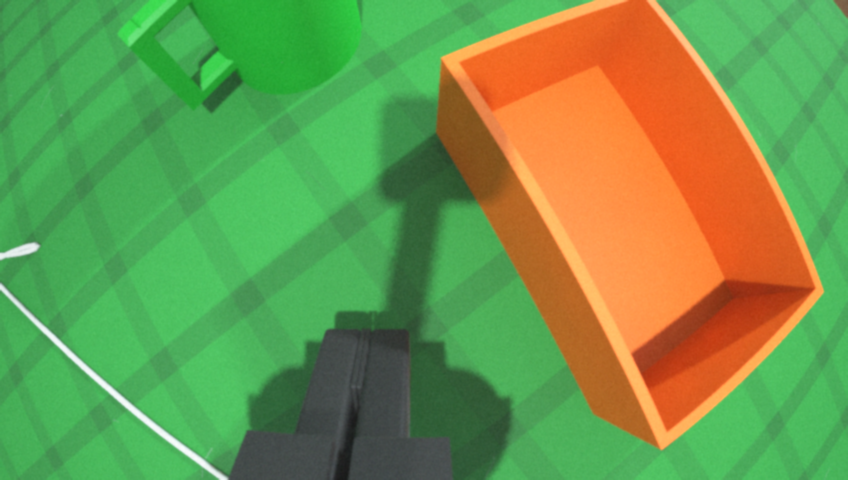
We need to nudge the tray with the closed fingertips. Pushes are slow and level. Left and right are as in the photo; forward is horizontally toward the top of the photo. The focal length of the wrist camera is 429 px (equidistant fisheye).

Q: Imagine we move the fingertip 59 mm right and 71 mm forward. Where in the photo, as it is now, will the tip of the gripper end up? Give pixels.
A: [521, 169]

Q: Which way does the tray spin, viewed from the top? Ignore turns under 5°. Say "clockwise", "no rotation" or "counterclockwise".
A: clockwise

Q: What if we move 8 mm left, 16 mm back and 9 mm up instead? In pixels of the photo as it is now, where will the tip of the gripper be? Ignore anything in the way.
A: [342, 396]

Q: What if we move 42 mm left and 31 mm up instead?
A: [229, 352]

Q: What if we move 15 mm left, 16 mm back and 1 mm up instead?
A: [328, 391]
